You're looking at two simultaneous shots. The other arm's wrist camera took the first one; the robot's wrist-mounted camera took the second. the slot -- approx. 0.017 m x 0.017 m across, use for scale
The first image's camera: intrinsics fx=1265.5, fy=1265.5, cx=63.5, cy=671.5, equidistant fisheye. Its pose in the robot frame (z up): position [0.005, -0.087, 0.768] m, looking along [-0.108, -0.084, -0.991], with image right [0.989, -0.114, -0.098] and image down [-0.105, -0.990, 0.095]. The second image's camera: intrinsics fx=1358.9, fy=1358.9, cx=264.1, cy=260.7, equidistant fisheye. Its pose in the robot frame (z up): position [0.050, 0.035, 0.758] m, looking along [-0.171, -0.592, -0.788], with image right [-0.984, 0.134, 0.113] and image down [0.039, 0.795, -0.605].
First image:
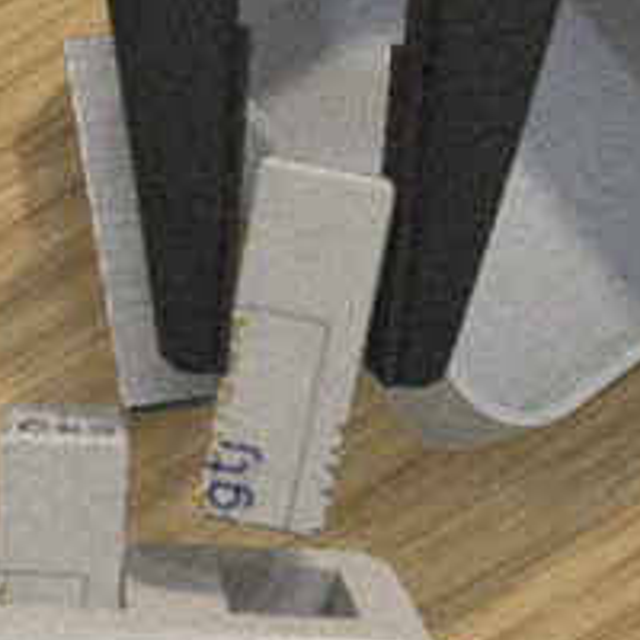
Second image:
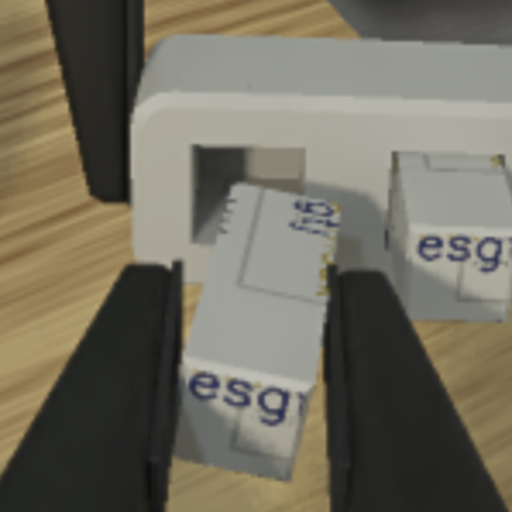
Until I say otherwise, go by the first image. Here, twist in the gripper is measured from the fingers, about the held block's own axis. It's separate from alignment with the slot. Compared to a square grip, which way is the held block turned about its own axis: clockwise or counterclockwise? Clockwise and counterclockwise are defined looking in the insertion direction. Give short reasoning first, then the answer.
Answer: Across its leading end, its midline runs from (206, 500) to (310, 521)
Square in the fingers, that would run from (206, 502) to (309, 519)
So it's rolled about 8° clockwise
Answer: Clockwise

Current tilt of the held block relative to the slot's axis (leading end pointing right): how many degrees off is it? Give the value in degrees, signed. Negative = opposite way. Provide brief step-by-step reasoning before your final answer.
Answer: Leading end at (258, 510)
30 mm back along its center line: (305, 280)
If it were straight, that would be at (278, 277)
The difference has a component of 26.3 px right
At about 8.31 px/mm, that's 26.3 / 8.31 = 3.2 mm
Its tail end leans asin(3.2 / 30) = 6° that way, so its leading end points left
Answer: -6

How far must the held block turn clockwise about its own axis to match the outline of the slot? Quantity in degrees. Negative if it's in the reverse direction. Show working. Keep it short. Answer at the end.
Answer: Across its leading end, its midline runs from (206, 500) to (310, 521)
Matched to the slot, that would run from (206, 502) to (309, 519)
So it's rolled about 8° clockwise
Answer: -8
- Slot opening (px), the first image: (286, 589)
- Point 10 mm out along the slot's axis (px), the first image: (294, 517)
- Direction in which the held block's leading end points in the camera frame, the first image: [-0.14, 0.88, 0.45]
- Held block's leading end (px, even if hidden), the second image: (278, 236)
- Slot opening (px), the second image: (247, 197)
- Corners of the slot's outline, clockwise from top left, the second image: (190, 144), (306, 148), (301, 247), (190, 244)
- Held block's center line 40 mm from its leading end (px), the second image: (241, 404)
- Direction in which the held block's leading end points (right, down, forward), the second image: [0.12, -0.52, 0.85]
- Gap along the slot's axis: 10.5 mm
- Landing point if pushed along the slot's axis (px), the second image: (278, 201)
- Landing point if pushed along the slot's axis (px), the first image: (250, 586)
